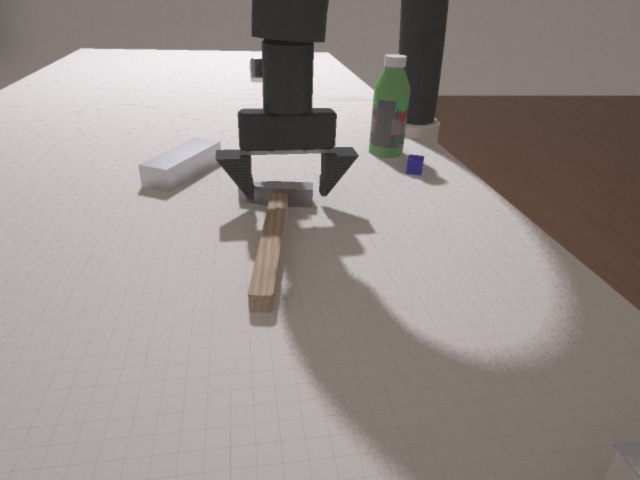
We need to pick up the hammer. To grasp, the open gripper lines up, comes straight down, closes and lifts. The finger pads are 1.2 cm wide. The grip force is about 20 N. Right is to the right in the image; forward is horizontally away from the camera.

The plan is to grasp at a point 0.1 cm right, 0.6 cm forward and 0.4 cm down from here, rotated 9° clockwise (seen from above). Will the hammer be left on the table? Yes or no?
Yes
